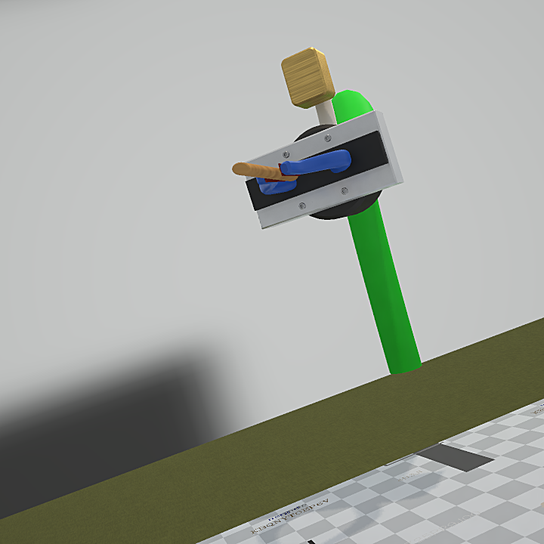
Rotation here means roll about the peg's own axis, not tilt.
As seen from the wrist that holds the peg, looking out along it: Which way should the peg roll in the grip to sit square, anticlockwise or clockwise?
clockwise
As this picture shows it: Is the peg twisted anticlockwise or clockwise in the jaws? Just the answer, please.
clockwise
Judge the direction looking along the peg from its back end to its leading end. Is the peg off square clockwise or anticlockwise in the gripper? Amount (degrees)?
19° anticlockwise
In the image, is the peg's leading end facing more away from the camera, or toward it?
toward
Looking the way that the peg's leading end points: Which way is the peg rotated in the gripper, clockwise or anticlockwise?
anticlockwise
